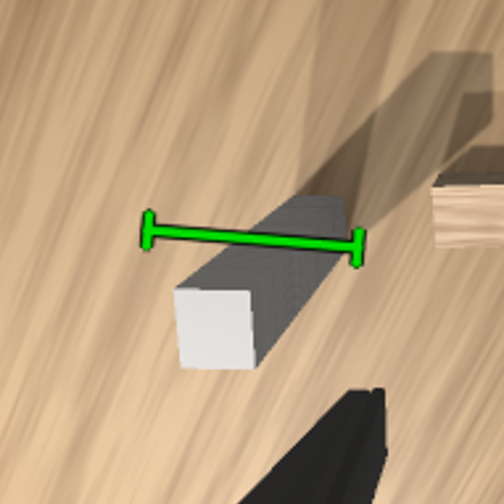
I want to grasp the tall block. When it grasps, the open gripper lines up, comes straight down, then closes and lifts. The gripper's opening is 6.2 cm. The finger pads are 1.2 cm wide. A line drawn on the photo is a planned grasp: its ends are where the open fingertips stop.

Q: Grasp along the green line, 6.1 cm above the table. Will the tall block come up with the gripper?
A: Yes
